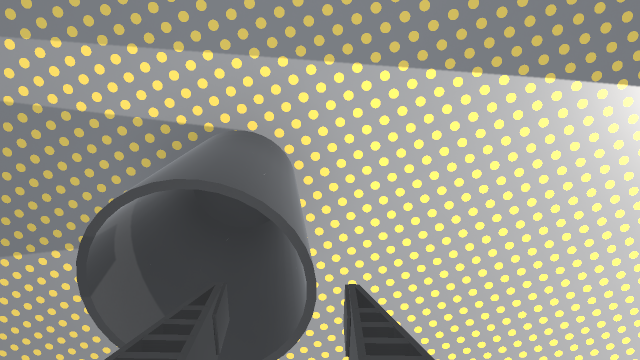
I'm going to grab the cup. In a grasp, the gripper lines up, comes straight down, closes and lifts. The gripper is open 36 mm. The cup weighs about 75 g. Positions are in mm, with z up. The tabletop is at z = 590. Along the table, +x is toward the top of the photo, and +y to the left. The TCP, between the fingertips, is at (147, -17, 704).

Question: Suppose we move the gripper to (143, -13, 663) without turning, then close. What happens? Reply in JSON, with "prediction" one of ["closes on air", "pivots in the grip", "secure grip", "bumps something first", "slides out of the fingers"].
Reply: {"prediction": "secure grip"}

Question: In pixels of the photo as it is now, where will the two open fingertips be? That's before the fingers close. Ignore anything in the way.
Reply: (239, 243) and (330, 245)

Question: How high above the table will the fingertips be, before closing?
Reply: 73 mm

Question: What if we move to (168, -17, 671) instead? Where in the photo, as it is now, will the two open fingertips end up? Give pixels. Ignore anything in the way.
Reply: (240, 194) and (341, 195)
